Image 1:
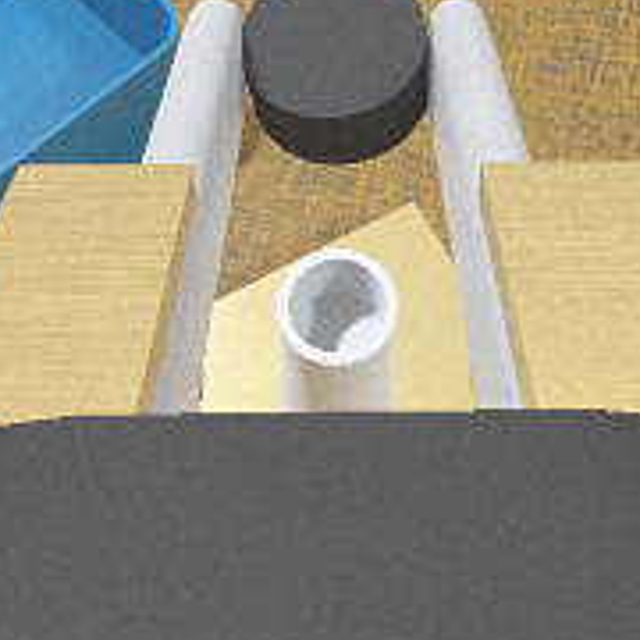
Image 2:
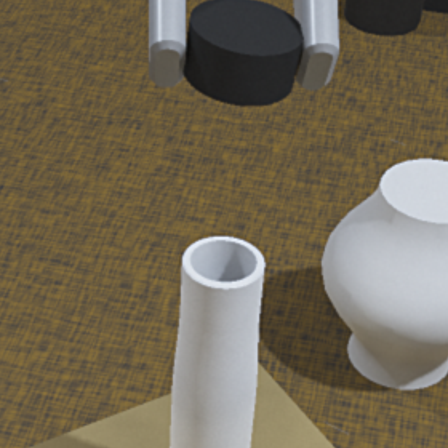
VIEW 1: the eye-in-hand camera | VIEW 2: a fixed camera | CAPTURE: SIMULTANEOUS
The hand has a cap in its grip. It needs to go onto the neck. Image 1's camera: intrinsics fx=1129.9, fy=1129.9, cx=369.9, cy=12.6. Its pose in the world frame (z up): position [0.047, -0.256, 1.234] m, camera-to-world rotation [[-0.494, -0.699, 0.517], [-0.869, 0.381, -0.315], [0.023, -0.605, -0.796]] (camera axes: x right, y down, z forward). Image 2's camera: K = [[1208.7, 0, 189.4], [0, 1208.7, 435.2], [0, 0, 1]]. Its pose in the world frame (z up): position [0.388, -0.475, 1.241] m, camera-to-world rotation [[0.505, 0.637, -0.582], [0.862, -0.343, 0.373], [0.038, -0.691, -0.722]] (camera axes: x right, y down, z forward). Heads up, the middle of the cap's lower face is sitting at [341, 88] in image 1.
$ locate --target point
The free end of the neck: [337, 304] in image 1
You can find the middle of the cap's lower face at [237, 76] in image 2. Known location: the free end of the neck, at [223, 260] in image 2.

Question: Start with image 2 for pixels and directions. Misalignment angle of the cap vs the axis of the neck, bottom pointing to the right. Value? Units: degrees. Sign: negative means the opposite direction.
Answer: -6
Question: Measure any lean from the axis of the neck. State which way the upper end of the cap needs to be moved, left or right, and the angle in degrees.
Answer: Left, 6 degrees
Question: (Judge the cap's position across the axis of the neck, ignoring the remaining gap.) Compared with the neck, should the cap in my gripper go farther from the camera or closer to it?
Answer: It should go farther from the camera.
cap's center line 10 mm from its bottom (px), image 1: [335, 54]
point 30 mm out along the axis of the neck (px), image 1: [337, 243]
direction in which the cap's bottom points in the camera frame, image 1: [0.08, 0.60, 0.79]
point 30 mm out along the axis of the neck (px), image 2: [229, 181]
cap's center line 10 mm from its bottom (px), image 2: [244, 42]
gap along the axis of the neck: 70.6 mm
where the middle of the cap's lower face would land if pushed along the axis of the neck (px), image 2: [222, 279]
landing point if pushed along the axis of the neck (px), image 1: [340, 263]
